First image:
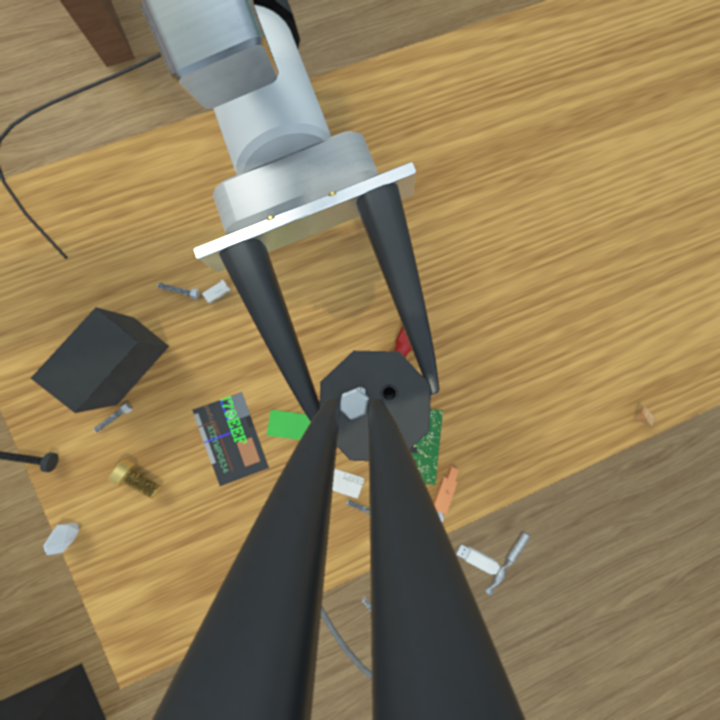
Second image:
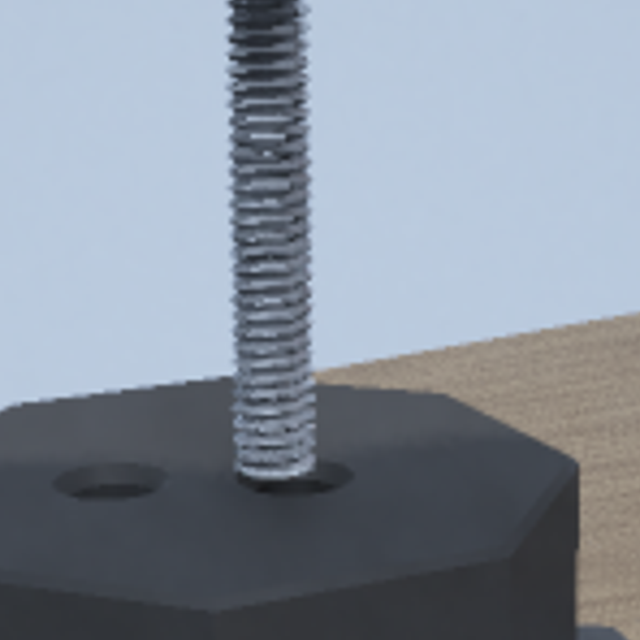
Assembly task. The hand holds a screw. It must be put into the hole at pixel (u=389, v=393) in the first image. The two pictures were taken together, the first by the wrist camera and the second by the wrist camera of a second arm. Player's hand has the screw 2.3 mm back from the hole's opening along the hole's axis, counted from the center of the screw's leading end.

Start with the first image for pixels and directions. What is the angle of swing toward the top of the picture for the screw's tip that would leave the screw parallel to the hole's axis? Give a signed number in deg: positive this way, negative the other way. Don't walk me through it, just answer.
0.3
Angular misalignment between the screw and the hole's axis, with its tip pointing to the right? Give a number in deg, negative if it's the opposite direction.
0.7
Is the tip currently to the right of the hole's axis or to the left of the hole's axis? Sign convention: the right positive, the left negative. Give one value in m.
-0.0133
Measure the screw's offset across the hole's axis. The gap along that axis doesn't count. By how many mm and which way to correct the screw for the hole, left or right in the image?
13.3 mm right
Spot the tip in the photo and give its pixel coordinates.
(360, 393)
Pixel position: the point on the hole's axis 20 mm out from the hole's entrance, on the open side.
(390, 398)
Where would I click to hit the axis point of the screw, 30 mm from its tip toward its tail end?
(355, 401)
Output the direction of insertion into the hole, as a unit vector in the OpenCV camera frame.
[0.04, -0.01, 1.00]
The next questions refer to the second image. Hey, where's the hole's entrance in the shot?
(111, 480)
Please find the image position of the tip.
(274, 467)
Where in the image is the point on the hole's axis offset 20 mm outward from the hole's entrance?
(97, 218)
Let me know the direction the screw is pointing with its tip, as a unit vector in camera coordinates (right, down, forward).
[0.01, 0.96, 0.28]
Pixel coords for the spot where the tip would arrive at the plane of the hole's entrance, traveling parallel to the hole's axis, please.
(275, 497)
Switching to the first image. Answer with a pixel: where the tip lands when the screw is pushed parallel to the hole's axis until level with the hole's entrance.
(360, 393)
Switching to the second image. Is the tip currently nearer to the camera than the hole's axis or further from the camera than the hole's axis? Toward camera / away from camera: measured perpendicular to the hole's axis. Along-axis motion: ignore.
nearer
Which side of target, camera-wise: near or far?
Near.
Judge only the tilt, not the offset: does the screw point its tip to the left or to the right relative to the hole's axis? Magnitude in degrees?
left, 0.5°
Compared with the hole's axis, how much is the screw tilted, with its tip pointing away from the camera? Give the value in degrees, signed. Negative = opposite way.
0.6
